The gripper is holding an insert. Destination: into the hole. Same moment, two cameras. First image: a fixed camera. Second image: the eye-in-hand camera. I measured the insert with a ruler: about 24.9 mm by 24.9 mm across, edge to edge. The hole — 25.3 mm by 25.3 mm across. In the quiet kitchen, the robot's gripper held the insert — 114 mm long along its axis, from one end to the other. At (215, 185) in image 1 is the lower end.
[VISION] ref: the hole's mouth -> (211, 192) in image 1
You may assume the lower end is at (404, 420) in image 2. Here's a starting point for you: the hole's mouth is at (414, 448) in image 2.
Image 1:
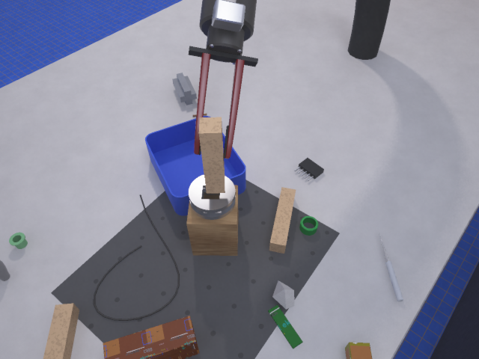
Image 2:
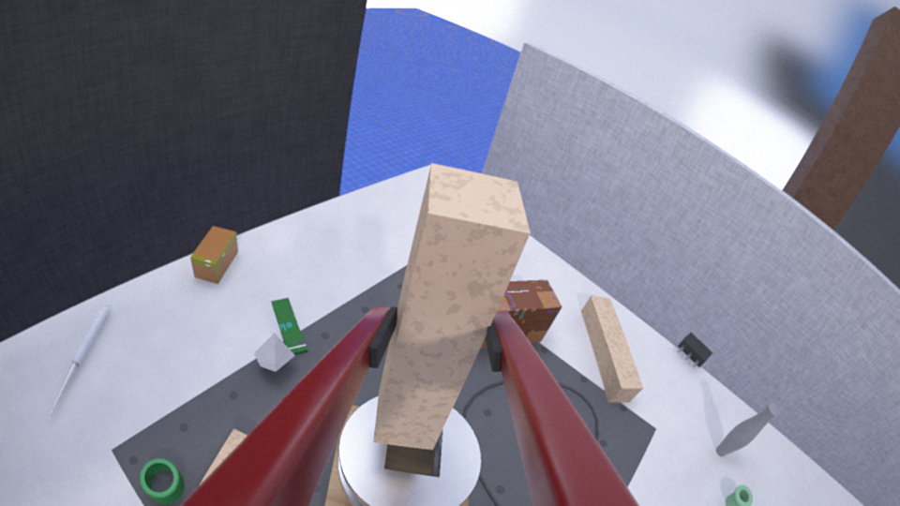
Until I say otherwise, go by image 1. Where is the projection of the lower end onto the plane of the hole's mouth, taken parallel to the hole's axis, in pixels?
(216, 194)
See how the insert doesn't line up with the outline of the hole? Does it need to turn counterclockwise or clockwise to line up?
clockwise
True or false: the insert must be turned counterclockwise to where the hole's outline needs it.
False
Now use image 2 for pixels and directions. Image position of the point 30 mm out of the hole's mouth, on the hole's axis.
(427, 420)
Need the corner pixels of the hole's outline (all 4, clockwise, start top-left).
(390, 420), (443, 429), (439, 477), (383, 468)
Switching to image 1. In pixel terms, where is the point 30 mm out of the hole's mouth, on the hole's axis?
(209, 178)
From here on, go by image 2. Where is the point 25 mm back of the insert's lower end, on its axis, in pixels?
(414, 389)
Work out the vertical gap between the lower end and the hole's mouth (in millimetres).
18.9
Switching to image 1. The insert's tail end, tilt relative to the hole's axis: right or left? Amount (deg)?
0°
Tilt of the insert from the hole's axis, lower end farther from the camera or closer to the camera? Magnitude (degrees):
2° farther
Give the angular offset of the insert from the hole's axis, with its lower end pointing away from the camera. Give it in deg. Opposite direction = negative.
+2
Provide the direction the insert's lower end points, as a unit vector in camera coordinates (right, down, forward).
[0.00, 0.61, 0.79]
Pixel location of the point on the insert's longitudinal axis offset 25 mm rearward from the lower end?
(214, 174)
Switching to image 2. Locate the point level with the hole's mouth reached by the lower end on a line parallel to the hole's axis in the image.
(398, 438)
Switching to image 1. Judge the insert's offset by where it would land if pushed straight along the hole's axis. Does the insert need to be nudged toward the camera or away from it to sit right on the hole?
Away from it
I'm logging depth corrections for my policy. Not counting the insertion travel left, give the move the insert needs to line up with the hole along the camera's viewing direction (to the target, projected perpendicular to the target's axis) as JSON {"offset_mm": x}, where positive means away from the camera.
{"offset_mm": 4.8}
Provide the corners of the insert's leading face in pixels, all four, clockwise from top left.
(206, 178), (224, 178), (225, 192), (206, 193)
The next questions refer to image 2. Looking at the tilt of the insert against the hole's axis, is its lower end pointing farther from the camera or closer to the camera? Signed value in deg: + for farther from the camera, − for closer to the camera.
-2
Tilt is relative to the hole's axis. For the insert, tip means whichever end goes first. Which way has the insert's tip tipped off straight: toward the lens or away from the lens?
Toward the lens, by 2°.
